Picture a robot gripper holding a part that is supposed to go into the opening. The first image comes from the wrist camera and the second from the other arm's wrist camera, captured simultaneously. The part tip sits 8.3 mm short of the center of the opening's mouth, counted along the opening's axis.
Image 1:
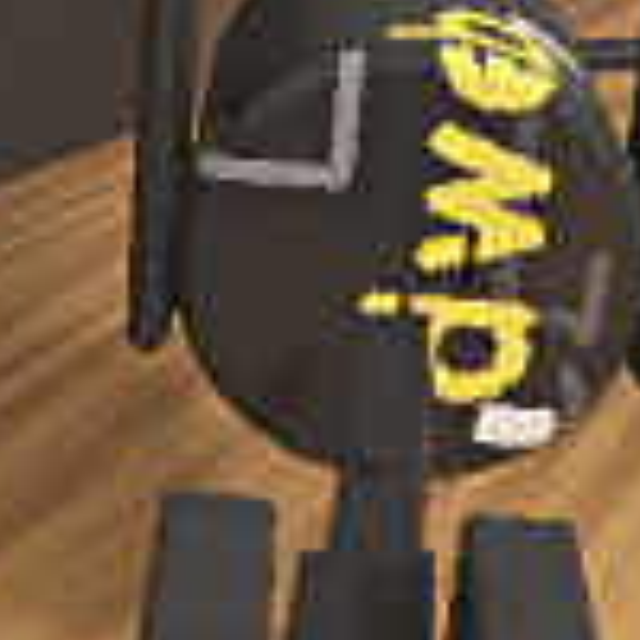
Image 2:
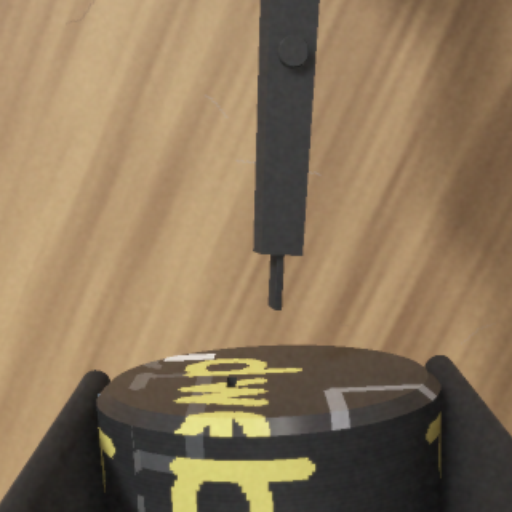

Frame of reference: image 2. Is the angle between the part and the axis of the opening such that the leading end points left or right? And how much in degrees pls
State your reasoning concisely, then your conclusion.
Leading end at (274,308)
30 mm back along its center line: (287,37)
If it were straight, that would be at (263,35)
The difference has a component of 24.1 px right
At about 9.1 px/mm, that's 24.1 / 9.1 = 2.6 mm
Its tail end leans asin(2.6 / 30) = 5° that way, so its leading end points left
Final answer: 5° left
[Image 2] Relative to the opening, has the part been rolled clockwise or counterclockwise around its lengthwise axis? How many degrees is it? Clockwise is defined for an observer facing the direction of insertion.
8° counterclockwise
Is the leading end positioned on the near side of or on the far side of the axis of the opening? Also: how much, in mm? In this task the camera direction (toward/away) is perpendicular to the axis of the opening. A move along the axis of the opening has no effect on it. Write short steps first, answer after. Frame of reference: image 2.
Image 2: leading end at (274,308), opening at (231,382)
Image 1: leading end at (406,310), opening at (469,257)
Let g be the gap along the axis, d the offset away from image 2's camera, and s the offset to the right in image 2
s ≈ 5.4 mm
In image 2 it looks 8.3 mm out along the axis: 0.97 g + 0.23 d - 0.01 s = 8.3
In image 1 it looks 3.3 mm out along the axis: 0.42 g + 0.88 d - 0.24 s = 3.3
Solving: g = 8.3 mm, d = 1.3 mm
Final answer: 1.3 mm to the far side
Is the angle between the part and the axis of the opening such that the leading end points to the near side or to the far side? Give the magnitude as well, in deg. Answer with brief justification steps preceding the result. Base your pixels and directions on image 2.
If it were straight, the part would be seen about 82° from end-on
It's seen about 84° from end-on
Its tail end leans 84 - 82 = 2° to the far side, so its leading end points to the near side
Final answer: 2° to the near side
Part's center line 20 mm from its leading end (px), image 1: (390,446)
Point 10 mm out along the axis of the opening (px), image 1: (478,310)
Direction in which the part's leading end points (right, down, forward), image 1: [0.11, -0.53, 0.84]
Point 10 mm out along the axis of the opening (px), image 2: (227,297)
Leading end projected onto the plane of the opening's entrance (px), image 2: (277,377)
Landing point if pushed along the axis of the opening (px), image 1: (403,267)
